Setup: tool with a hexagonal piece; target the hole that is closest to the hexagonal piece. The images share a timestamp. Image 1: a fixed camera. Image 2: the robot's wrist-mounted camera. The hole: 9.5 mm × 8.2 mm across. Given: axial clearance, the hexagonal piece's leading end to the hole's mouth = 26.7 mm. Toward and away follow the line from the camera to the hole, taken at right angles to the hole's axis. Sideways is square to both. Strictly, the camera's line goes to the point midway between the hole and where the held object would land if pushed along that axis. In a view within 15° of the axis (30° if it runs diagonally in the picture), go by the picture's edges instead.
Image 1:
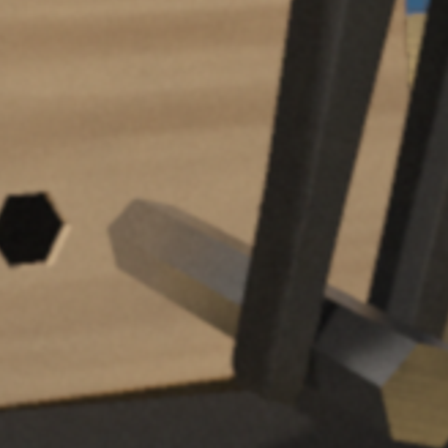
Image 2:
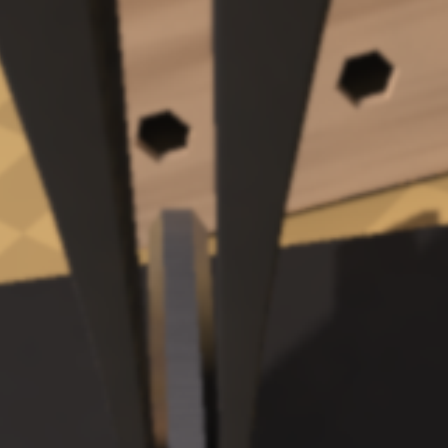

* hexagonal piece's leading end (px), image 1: [144, 236]
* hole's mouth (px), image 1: [29, 230]
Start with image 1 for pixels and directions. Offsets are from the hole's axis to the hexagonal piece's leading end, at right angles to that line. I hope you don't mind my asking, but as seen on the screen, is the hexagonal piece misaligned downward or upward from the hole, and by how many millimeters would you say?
Upward, 3.8 mm
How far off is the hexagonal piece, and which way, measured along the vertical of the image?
3.8 mm toward the top
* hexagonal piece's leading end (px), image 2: [177, 229]
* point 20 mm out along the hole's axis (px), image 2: [159, 219]
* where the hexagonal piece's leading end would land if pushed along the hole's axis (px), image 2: [181, 116]
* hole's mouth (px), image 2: [163, 136]
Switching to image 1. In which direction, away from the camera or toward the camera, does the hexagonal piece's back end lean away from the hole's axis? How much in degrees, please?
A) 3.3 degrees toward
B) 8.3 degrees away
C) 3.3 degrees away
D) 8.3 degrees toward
C
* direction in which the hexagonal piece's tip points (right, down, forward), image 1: [-0.36, -0.11, 0.93]
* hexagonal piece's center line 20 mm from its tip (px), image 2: [182, 339]
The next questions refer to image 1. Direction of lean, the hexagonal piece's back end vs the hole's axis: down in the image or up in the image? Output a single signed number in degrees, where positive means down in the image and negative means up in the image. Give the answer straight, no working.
+3.6
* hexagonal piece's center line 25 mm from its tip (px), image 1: [250, 295]
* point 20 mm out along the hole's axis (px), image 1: [87, 255]
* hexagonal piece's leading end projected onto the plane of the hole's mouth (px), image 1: [61, 205]
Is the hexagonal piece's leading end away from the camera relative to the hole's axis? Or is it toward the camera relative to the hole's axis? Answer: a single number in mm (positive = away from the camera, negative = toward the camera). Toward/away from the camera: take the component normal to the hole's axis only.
+2.4
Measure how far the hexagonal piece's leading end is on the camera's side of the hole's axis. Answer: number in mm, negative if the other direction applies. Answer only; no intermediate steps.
-2.4
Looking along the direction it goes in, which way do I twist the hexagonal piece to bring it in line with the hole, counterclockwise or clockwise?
Twist it 17.0° counterclockwise.
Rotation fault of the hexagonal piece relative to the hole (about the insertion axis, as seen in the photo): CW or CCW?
CW
